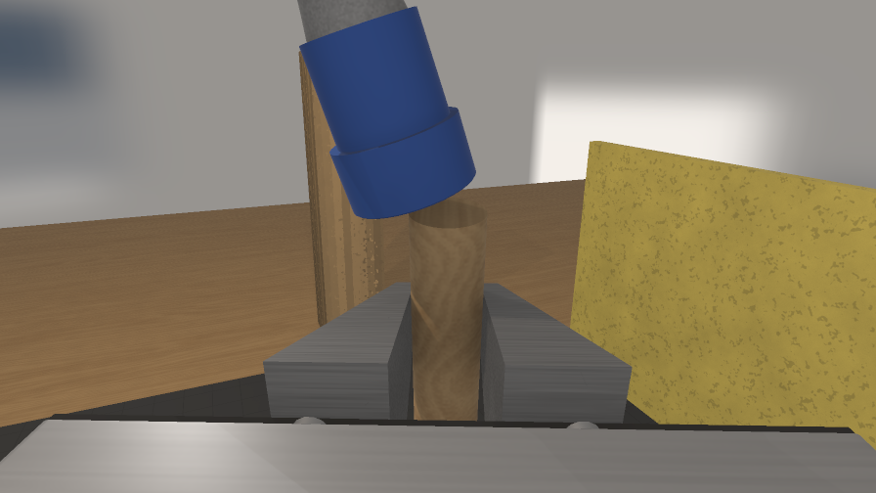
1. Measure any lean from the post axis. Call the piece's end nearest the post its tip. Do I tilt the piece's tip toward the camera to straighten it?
No.
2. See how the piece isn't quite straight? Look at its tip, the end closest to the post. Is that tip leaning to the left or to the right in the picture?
Right
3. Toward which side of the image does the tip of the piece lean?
Right
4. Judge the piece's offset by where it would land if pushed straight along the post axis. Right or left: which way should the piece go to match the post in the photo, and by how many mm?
Right, 6.4 mm
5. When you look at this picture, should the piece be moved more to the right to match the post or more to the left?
right
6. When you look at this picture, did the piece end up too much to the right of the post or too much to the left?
left
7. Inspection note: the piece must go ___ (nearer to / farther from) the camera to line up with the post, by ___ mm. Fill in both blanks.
Nearer to, 1.6 mm
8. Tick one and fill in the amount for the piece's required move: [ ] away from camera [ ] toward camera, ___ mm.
Toward camera, 1.6 mm
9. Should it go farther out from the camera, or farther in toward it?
Farther in toward the camera, 1.6 mm.
